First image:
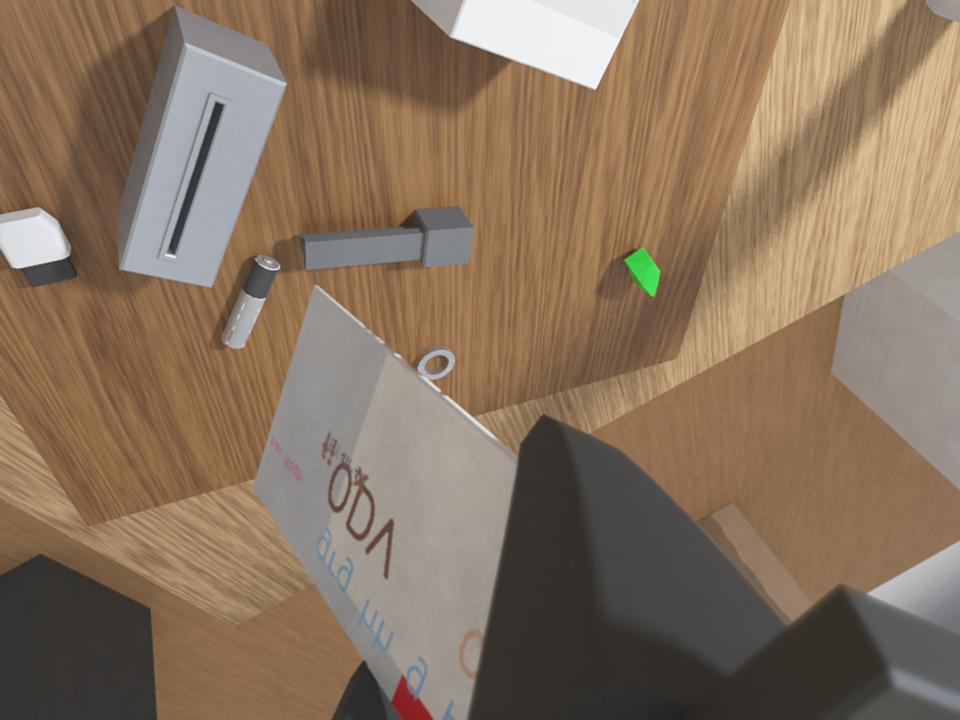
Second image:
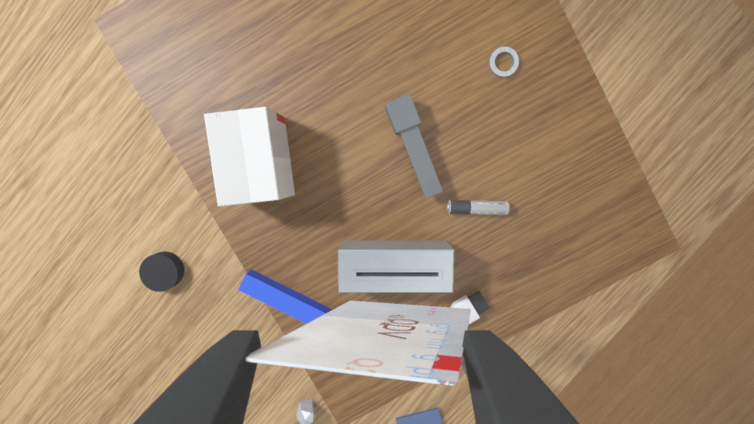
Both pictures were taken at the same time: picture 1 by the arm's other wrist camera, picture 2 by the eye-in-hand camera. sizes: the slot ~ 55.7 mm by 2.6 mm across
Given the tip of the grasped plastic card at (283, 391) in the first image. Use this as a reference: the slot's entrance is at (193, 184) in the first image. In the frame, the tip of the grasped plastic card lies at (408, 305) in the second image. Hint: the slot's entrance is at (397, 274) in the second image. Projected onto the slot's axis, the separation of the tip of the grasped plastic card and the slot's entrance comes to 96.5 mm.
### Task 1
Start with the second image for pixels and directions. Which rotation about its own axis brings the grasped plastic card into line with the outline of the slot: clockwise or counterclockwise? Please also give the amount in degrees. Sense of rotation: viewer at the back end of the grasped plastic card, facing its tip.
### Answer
0°
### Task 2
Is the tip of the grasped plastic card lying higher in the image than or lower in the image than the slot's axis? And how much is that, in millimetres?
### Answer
higher, 11.3 mm
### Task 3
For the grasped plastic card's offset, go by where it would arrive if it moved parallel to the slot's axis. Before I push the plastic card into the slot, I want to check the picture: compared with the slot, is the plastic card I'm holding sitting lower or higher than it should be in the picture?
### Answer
higher
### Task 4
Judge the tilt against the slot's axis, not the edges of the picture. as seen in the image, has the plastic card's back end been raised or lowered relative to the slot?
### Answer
it's been raised.
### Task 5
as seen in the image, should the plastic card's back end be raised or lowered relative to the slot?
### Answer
it should be lowered.
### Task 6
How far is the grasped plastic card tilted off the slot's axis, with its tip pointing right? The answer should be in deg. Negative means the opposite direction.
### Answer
15
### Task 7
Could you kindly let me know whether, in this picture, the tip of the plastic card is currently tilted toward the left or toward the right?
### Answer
The tip is tilted toward the right.
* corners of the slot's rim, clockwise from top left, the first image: (215, 102), (224, 105), (174, 256), (166, 254)
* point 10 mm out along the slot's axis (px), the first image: (197, 199)
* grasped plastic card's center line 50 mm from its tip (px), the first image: (390, 518)
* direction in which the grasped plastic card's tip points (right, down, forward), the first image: [-0.59, -0.44, 0.67]
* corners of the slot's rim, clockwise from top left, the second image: (356, 272), (438, 272), (438, 276), (356, 276)
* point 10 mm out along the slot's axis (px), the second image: (398, 278)
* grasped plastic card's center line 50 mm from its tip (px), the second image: (379, 333)
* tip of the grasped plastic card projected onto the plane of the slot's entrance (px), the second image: (397, 258)
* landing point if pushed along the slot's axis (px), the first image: (229, 194)
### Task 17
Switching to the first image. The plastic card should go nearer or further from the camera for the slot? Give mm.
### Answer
Nearer, 5.1 mm.
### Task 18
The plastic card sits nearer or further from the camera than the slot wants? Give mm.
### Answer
Further, 5.1 mm.
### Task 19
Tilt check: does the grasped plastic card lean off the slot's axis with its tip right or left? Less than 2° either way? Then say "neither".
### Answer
left
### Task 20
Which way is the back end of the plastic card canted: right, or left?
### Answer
It's canted right.
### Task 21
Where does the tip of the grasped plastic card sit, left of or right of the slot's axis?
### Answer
right
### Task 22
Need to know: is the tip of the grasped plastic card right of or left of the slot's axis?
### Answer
right
